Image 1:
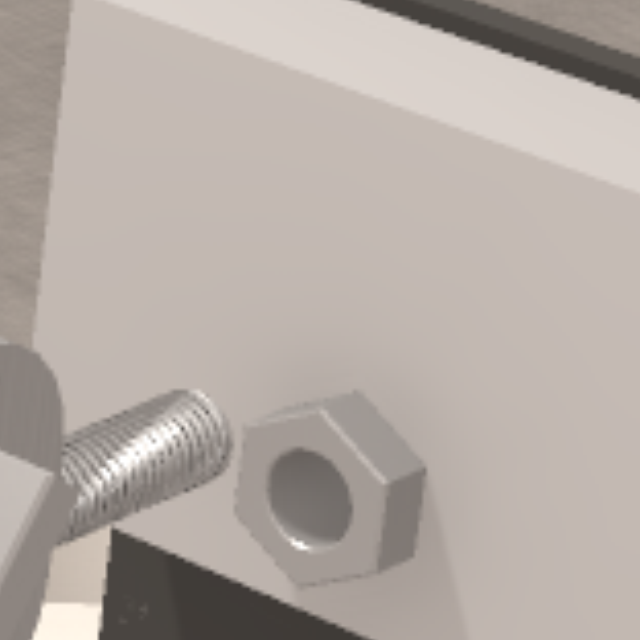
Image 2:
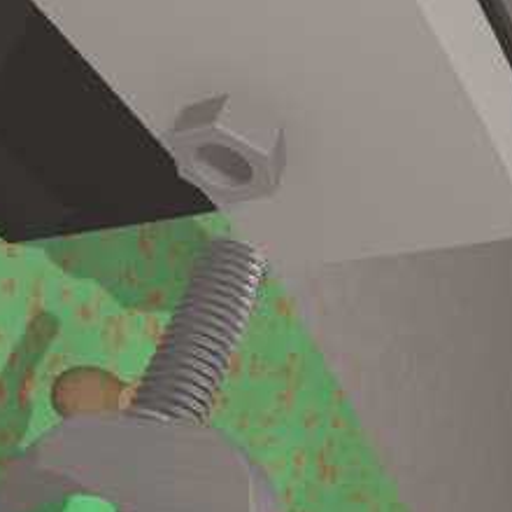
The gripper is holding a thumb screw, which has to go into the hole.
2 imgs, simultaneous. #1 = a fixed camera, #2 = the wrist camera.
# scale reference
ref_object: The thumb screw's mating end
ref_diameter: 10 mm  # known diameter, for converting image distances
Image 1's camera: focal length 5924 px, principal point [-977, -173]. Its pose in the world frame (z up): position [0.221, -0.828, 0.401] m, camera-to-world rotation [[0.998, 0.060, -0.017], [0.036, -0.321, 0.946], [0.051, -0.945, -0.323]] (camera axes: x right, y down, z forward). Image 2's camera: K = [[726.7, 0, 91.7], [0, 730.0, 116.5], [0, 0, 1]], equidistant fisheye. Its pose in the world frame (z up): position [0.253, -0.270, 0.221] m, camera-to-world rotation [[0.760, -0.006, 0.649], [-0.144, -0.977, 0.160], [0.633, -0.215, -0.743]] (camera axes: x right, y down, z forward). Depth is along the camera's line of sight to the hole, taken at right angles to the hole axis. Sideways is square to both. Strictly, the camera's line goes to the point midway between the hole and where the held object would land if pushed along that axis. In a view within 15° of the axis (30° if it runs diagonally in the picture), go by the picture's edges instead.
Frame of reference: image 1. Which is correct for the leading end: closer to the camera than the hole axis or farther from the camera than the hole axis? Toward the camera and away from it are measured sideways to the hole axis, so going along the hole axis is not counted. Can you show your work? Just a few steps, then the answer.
Image 1: leading end at [195, 434], hole at [307, 499]
Image 2: leading end at [237, 255], hole at [221, 167]
Let g be the gap along the axis, d the offset away from image 1's camera, and s the offset downward in image 1
s ≈ -10.5 mm
In image 1 it looks 7.4 mm out along the axis: 0.64 g + 0.77 d + 0.01 s = 7.4
In image 2 it looks 7.2 mm across the axis (right is positive): -1.0 d + 0.01 s = 7.2
Solving: g = 20.5 mm, d = -7.3 mm
Final answer: Closer
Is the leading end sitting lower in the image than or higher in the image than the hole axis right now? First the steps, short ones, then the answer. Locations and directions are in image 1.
Leading end at [195, 434], hole at [307, 499]
Gap along the axis ≈ 20.5 mm
Pushed straight in, it lands at [315, 384]
Its miss has a component of 103.1 px up in the image
Scale that way ≈ 9.81 px/mm
Offset = 103.1 / 9.81 = 10.5 mm
Final answer: Higher
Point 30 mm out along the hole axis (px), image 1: [131, 576]
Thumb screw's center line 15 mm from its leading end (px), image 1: [104, 472]
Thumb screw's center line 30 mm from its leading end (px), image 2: [150, 447]
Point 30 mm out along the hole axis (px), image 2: [151, 317]
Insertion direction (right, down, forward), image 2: [0.44, -0.69, 0.57]
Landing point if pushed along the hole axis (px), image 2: [279, 149]
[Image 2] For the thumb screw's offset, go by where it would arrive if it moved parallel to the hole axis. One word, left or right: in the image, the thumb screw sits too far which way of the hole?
right
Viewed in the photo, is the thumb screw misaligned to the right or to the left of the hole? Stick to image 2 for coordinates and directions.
Right
